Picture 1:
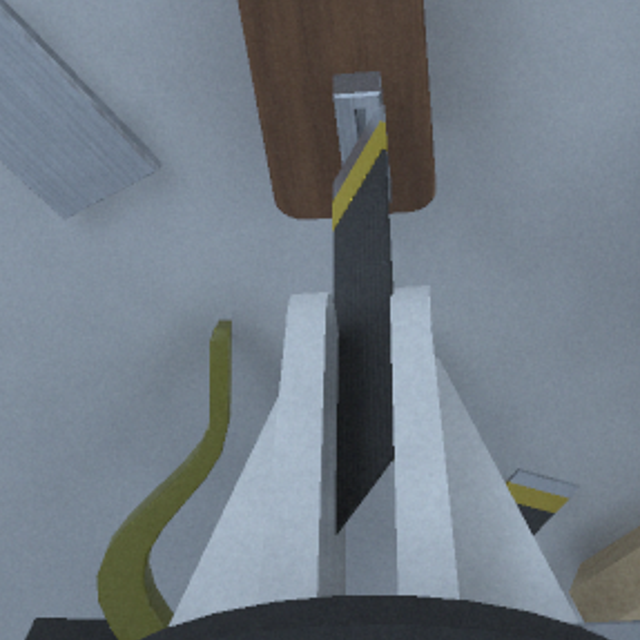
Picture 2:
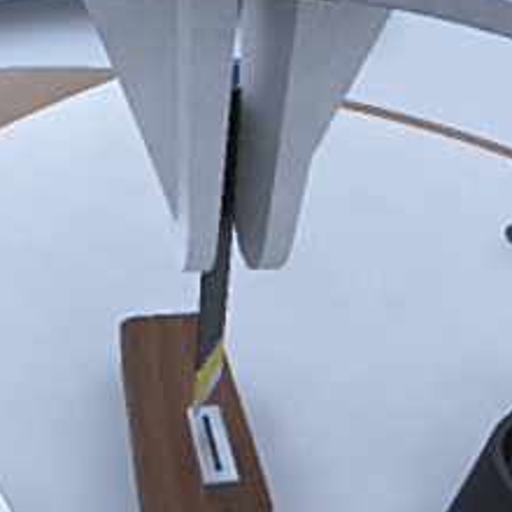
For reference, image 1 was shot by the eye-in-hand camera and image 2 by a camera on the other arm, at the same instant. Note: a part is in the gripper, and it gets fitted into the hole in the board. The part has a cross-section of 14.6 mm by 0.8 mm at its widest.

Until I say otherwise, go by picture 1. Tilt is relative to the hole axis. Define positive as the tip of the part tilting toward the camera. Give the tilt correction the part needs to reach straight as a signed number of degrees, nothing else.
3
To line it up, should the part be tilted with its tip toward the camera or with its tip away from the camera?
Tilt it 3° with its tip toward the camera.
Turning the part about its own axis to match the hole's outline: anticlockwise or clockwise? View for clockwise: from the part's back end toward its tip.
anticlockwise
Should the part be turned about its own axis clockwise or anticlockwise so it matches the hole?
anticlockwise
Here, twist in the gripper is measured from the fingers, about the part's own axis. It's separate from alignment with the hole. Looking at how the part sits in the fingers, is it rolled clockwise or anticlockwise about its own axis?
clockwise
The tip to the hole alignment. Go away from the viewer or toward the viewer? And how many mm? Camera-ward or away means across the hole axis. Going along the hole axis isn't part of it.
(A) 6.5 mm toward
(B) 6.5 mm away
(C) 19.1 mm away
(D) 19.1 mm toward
B
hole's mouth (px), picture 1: (363, 152)
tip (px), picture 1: (358, 145)
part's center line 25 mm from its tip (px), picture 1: (361, 270)
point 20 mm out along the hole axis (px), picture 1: (365, 251)
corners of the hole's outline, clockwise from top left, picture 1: (354, 110), (363, 109), (372, 191), (364, 192)
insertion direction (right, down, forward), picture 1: [0.00, -0.66, 0.75]
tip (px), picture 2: (207, 394)
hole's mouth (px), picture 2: (212, 440)
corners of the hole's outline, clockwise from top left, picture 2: (202, 414), (208, 414), (222, 469), (216, 470)
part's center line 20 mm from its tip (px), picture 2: (214, 304)
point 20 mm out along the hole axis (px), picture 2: (220, 360)
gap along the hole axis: 6.4 mm
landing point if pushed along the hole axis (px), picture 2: (205, 417)
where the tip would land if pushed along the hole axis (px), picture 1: (357, 115)
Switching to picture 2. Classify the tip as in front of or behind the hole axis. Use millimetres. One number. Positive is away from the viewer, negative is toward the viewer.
+6.3
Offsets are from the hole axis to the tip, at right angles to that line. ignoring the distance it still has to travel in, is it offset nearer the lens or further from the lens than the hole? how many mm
further from the lens, 6.3 mm
